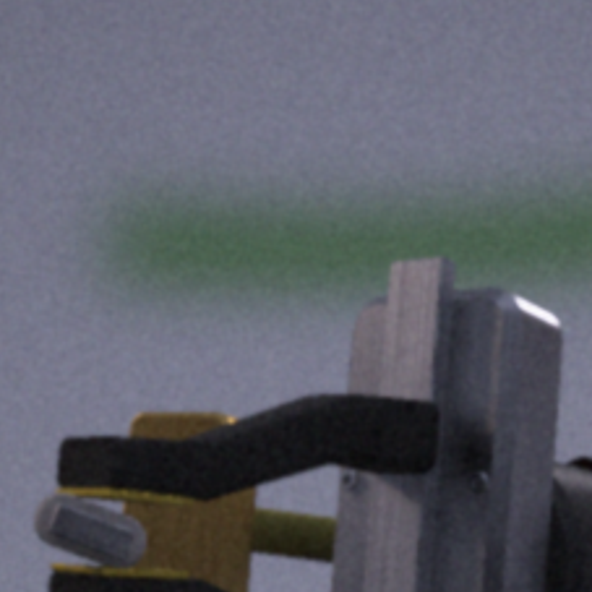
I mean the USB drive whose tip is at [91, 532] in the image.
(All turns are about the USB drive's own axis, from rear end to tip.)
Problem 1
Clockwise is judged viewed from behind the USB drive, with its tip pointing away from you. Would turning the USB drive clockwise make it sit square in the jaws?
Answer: Yes
